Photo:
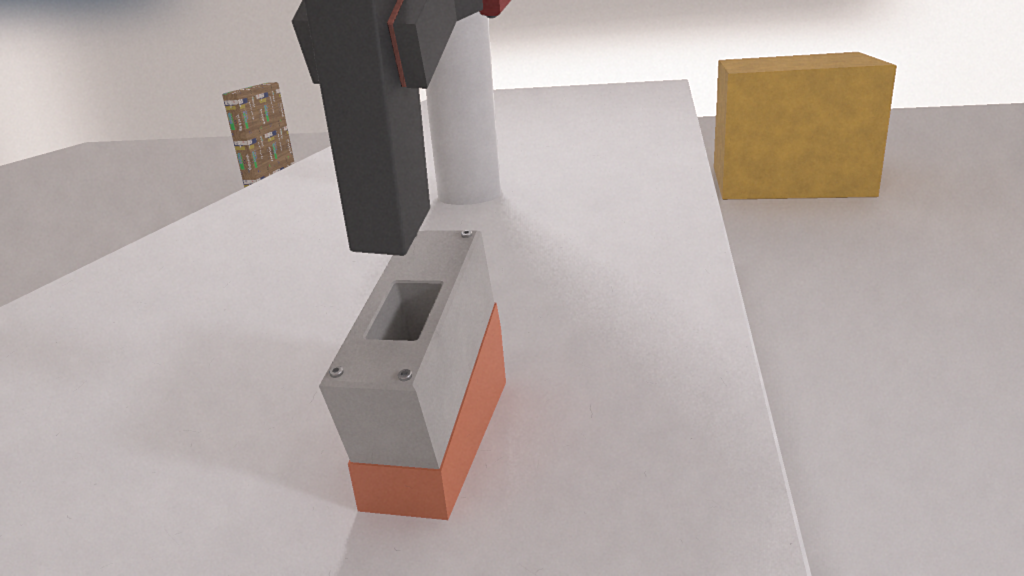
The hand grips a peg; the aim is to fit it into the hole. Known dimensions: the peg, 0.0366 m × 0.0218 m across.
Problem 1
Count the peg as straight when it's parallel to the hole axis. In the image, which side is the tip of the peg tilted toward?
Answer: Left

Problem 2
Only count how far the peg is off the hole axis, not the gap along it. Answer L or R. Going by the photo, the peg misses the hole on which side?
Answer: R

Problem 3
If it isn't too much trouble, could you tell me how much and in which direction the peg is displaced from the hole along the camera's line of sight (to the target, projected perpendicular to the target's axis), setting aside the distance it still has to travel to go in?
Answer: 6.2 mm away from the camera

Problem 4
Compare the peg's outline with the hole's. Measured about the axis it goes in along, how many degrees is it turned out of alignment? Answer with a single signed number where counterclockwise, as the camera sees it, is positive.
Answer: +2 degrees
